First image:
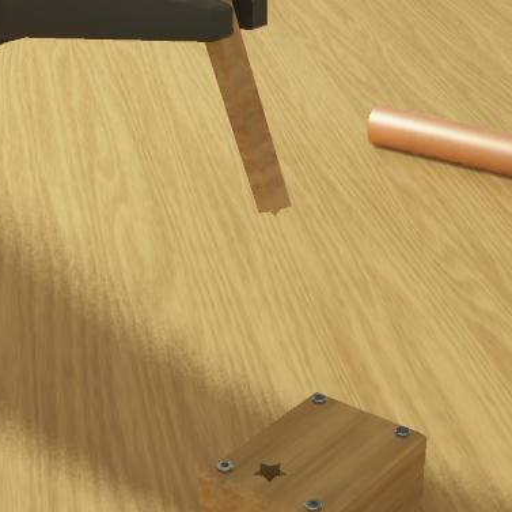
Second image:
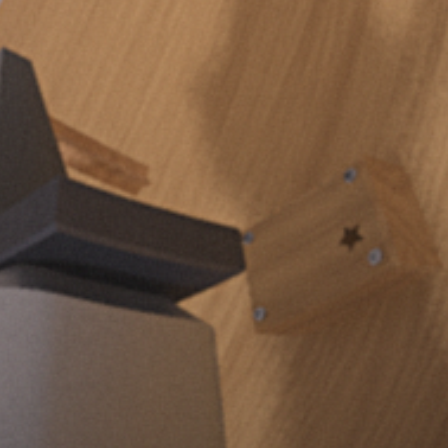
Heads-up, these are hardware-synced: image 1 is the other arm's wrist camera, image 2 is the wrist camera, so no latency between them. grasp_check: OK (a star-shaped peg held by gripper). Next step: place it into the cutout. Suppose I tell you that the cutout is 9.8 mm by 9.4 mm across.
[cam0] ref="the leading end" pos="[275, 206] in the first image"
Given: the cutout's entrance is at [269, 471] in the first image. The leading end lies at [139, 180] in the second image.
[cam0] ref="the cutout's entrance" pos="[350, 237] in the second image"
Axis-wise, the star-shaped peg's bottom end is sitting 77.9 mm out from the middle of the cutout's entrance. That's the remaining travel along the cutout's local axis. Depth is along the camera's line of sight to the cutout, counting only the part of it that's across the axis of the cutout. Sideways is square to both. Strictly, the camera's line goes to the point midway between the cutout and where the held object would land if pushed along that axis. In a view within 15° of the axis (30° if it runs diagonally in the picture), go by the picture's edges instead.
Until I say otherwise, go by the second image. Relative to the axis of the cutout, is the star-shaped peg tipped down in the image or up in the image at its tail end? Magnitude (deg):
Up, 4 degrees
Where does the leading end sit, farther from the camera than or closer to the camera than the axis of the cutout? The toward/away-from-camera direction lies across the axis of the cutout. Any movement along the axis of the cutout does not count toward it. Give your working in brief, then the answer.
The second image: leading end at [139, 180], cutout at [350, 237]
The first image: leading end at [275, 206], cutout at [269, 471]
Let g be the gap along the axis, d the offset away from the second image's camera, and s the offset downward in the second image
s ≈ -1.1 mm
In the second image it looks 49.9 mm out along the axis: 0.62 g + 0.79 d = 49.9
In the first image it looks 2.3 mm across the axis (right is positive): 0.97 d - 0.25 s = 2.3
Solving: g = 77.8 mm, d = 2.1 mm
=> Farther
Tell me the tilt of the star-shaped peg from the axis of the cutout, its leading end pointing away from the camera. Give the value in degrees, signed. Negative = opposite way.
16
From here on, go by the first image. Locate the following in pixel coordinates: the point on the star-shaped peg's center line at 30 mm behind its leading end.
[239, 88]
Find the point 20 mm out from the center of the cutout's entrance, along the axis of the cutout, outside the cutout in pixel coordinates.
[268, 411]
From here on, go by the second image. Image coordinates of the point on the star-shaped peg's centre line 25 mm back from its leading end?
[67, 146]
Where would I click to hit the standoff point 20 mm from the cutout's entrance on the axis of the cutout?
[308, 229]
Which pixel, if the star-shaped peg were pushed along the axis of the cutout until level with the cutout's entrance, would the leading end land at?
[346, 233]
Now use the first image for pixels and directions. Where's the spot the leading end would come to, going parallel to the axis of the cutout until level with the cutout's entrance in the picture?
[278, 472]
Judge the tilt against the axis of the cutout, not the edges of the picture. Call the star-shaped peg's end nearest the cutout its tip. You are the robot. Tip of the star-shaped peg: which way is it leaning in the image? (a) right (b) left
a
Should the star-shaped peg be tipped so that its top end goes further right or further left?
right
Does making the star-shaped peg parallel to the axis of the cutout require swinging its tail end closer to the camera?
No
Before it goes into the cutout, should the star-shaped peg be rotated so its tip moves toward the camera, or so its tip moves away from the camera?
It should be rotated so its tip moves toward the camera.
